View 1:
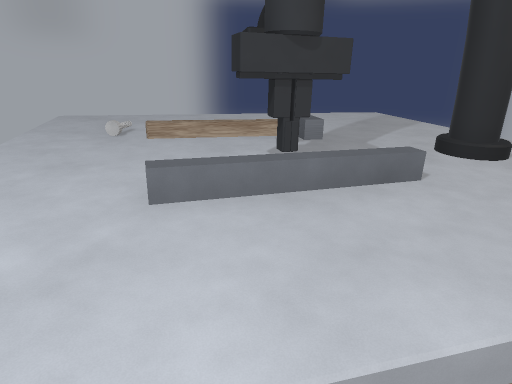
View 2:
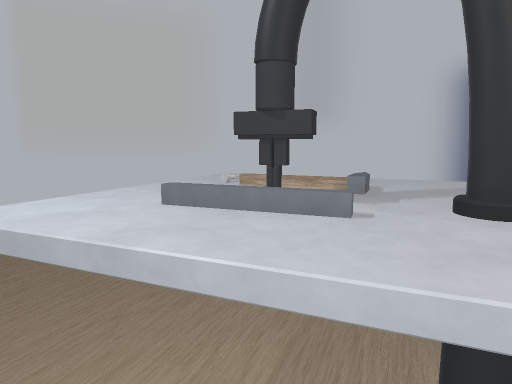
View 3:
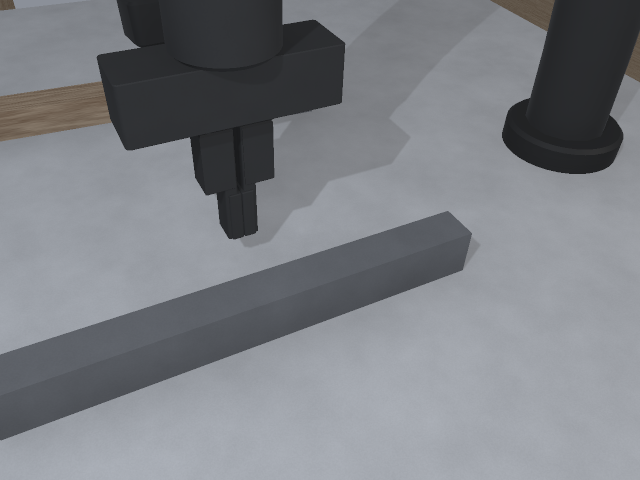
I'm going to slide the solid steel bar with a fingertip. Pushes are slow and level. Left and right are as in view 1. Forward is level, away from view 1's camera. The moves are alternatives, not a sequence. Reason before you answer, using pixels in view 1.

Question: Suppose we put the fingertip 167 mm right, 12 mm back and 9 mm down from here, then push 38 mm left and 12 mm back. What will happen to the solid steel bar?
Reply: Center of mass: [297, 171]
Path: [443, 163] to [412, 166]
The line of the push goes through the center of mass.
That leaves almost no lever to turn it.
Answer: It slides along with almost no turn.

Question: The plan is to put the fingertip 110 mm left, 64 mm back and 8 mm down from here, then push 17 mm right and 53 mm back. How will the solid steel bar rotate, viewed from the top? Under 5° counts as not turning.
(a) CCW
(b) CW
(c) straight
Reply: Center of mass: [297, 171]
Path: [173, 171] to [179, 190]
Looking along the push, its line passes 109 mm right of the center of mass.
Pushing on the right turns it counterclockwise.
Answer: a
